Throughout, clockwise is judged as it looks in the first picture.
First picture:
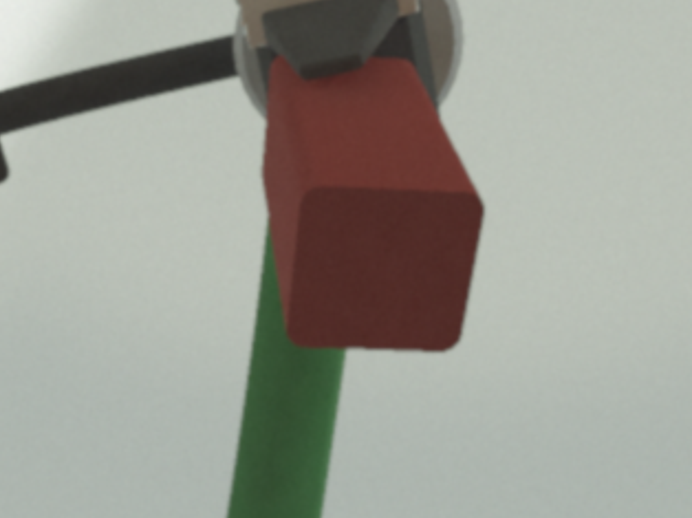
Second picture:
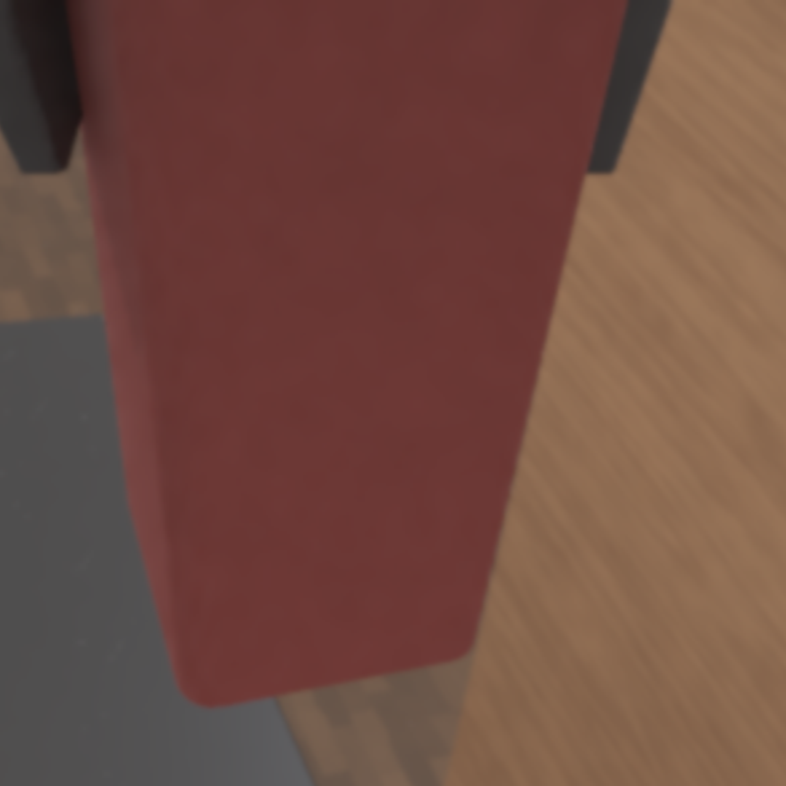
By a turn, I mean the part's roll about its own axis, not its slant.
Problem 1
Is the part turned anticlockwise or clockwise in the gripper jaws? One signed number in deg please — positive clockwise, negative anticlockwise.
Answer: 17
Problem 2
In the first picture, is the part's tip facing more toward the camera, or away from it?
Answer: toward
